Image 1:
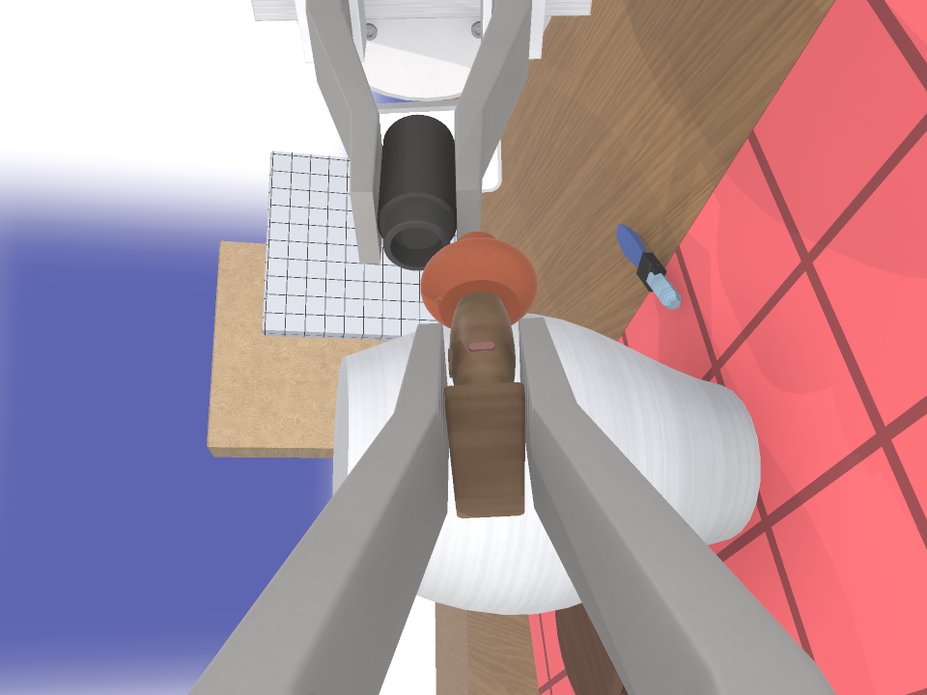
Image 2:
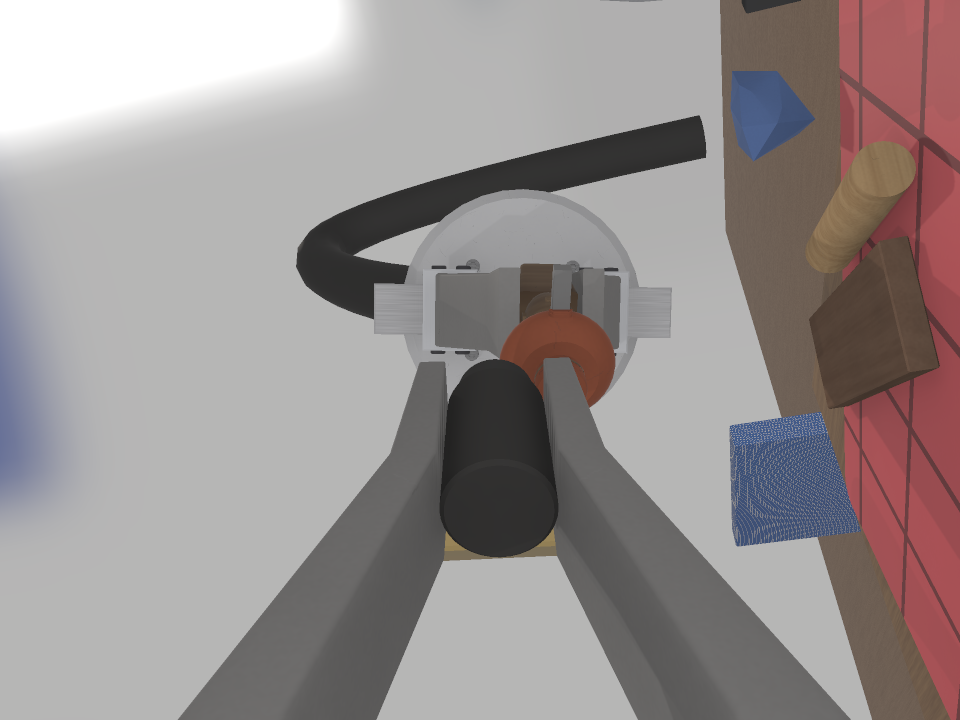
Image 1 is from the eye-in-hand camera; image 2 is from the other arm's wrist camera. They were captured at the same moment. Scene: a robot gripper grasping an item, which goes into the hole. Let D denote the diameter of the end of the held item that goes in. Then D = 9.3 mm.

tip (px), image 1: (476, 248)
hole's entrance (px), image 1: (416, 247)
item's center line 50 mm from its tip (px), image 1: (488, 472)
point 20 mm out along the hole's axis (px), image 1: (415, 321)
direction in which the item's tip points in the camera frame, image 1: [-0.02, -0.77, 0.63]
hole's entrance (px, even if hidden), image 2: (495, 392)
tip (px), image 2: (561, 391)
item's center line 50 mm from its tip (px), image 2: (542, 286)
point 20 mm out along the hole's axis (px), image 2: (493, 345)
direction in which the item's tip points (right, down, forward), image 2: [0.00, 0.46, -0.89]
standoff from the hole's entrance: 0.2 cm
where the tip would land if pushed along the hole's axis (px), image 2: (563, 397)
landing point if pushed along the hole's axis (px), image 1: (476, 241)
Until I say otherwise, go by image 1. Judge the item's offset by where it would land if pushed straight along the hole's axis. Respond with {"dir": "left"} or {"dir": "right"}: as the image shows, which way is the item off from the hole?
{"dir": "right"}
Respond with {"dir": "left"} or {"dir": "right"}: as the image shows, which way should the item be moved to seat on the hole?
{"dir": "left"}
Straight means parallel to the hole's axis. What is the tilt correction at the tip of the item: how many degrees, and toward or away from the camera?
2° away from the camera
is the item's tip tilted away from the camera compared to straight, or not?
no
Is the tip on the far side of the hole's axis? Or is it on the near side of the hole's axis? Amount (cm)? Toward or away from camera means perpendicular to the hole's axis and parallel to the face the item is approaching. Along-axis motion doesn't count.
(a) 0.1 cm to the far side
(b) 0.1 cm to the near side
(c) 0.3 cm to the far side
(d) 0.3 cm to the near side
b
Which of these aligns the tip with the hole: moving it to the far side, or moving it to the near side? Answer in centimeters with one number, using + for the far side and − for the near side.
+0.1
